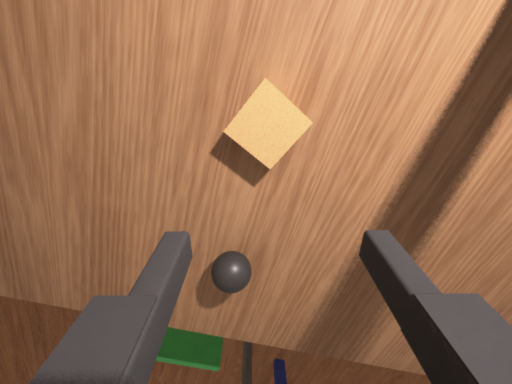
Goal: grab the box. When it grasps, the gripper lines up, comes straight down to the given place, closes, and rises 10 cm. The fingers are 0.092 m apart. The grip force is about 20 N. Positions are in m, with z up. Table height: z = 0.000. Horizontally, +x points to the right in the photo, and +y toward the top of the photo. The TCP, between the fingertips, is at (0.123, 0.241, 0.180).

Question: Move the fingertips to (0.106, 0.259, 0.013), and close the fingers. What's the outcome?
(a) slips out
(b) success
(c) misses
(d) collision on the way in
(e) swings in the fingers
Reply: d

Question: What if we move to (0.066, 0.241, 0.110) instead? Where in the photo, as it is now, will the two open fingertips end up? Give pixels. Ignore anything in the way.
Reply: (141, 189) and (255, 189)

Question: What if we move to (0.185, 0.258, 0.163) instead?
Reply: (301, 201) and (462, 199)

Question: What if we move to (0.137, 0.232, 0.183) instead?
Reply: (215, 261) and (384, 260)

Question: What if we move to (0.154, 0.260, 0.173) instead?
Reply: (247, 207) and (419, 206)

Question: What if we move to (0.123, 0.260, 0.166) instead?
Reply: (193, 201) and (357, 199)

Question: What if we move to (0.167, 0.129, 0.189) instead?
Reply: (267, 378) and (397, 378)

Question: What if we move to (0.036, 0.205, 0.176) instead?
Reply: (59, 286) and (206, 285)

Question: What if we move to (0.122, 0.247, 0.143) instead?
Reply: (201, 202) and (339, 201)
